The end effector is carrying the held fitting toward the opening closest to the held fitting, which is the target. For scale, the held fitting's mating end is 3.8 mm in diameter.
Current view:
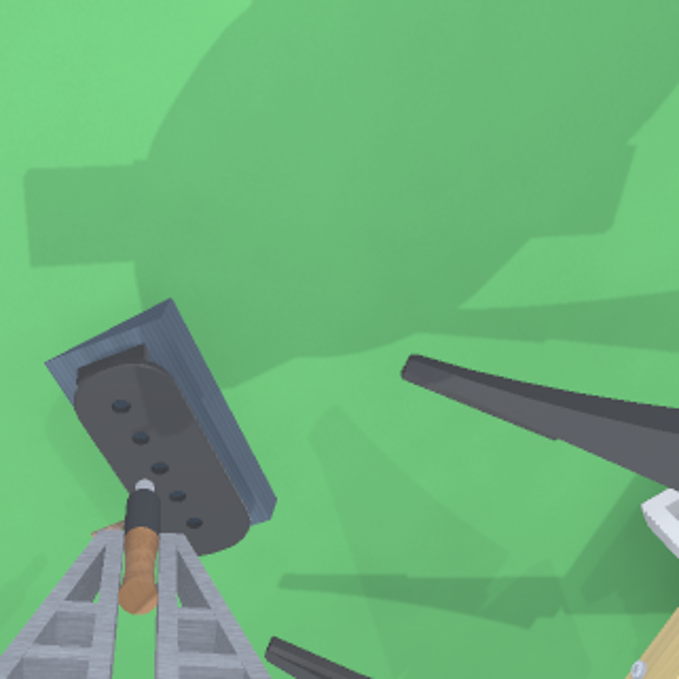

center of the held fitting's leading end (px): (144, 487)
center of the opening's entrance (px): (141, 438)
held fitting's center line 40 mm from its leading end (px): (138, 592)
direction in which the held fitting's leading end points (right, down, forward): [-0.01, -0.36, 0.93]
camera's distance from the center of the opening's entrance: 20.8 cm
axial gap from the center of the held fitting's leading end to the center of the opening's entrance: 18.0 mm
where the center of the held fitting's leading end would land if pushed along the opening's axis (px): (143, 429)
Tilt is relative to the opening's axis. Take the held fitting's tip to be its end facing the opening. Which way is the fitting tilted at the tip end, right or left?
Right
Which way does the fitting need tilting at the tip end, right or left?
Left
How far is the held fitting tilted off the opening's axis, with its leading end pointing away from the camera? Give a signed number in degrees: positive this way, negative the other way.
+19
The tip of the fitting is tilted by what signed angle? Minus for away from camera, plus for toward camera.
-19°
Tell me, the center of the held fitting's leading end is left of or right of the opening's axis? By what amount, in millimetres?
right, 0.6 mm
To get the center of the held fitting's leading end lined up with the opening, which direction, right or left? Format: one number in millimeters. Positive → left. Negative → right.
+0.6
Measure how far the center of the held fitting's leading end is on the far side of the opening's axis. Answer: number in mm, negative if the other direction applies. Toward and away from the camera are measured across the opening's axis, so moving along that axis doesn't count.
-2.7
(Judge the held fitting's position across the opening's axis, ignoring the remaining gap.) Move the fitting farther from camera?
Yes
